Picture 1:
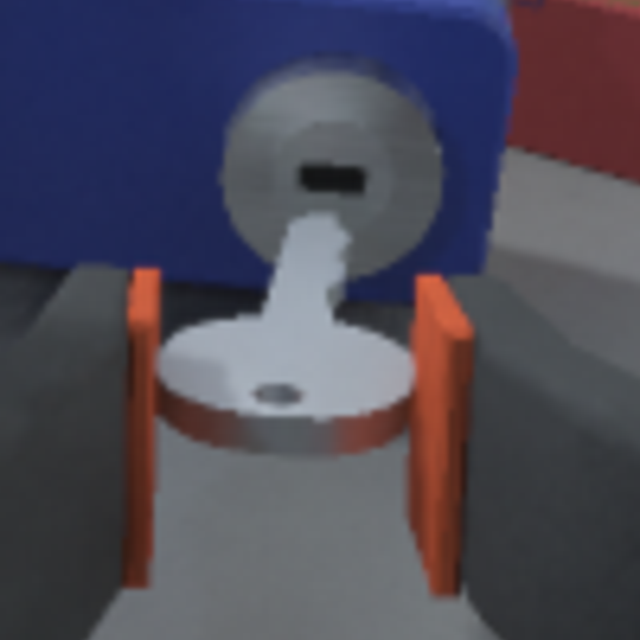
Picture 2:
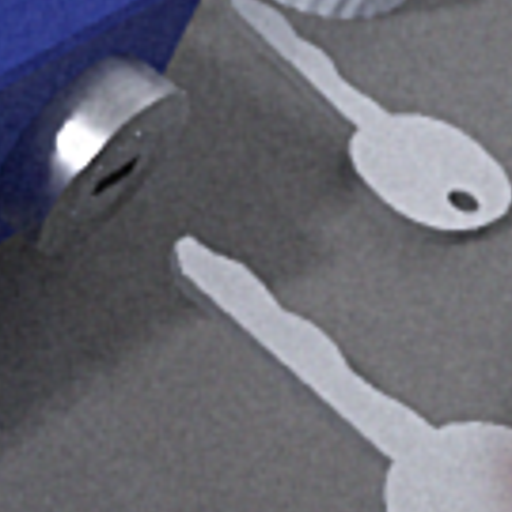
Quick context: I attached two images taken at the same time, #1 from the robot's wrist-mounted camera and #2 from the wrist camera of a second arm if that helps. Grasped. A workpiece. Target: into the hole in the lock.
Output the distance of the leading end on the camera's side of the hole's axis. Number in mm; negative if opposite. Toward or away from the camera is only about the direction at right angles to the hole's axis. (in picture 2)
-0.3
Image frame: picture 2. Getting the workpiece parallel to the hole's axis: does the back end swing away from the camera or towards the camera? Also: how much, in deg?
5° away
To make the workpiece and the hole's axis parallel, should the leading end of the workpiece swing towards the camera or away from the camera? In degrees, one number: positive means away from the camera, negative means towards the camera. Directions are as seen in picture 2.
-5
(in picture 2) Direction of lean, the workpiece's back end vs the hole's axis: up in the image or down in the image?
Down
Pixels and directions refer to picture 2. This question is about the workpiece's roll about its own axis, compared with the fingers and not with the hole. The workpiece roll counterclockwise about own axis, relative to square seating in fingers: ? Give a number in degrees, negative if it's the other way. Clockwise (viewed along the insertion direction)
0
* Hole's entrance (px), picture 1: [332, 178]
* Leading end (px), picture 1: [324, 225]
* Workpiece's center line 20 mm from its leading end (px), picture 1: [306, 299]
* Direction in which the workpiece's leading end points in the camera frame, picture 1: [0.16, -0.36, 0.92]
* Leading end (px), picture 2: [178, 246]
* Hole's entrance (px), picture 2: [114, 176]
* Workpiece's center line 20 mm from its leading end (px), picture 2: [331, 381]
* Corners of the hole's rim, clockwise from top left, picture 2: [97, 181], [139, 154], [130, 173], [88, 199]
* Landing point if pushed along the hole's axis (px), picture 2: [106, 186]
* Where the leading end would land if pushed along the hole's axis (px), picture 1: [324, 188]
